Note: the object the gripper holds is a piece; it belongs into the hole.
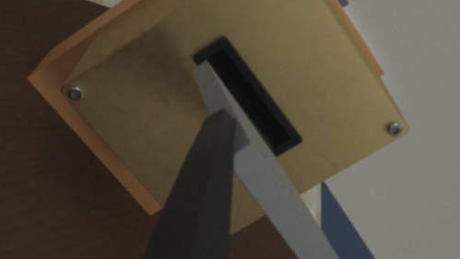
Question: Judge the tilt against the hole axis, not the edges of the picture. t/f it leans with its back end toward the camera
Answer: true
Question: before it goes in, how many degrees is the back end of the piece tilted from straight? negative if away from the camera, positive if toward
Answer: +12°
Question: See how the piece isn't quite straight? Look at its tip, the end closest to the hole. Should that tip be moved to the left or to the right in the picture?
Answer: Right
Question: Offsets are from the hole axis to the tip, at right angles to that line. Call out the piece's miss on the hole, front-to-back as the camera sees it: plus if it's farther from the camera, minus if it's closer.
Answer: -6.0 mm
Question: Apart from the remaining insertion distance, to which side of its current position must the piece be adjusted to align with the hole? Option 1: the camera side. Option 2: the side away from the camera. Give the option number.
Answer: 2
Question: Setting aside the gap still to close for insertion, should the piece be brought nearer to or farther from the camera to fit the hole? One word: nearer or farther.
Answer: farther
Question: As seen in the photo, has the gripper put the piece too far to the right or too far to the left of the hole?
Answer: It has put it too far to the left.
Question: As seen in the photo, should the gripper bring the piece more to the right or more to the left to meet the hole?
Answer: It should bring it more to the right.
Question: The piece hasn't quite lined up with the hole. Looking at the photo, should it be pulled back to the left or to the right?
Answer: It should be pulled back to the right.
